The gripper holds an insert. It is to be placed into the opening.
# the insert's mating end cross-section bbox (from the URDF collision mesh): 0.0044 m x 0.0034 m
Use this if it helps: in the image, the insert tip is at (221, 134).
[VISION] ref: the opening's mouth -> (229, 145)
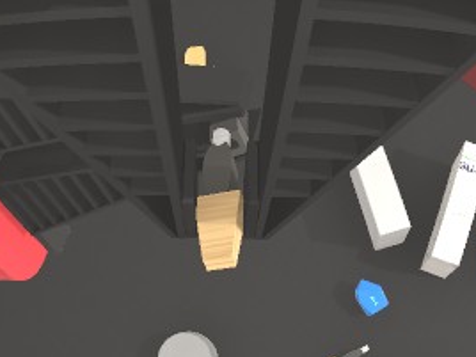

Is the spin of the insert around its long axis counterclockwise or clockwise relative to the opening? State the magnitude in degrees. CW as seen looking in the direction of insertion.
Hard to tell from this view: probably between 19.0 degrees clockwise and 15.0 degrees counterclockwise. A closer look or another angle would help.

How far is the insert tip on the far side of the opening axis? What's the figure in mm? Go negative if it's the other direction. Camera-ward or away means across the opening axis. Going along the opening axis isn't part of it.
-5.5

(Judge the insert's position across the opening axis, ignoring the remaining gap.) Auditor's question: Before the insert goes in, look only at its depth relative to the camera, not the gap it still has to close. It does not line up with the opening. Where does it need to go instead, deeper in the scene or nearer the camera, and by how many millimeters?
Deeper in the scene, 5.5 mm
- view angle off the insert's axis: 39.2 degrees
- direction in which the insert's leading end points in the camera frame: [0.03, -0.77, 0.63]
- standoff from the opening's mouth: 2.0 mm
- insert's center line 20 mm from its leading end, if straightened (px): (220, 189)
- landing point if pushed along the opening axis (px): (221, 129)
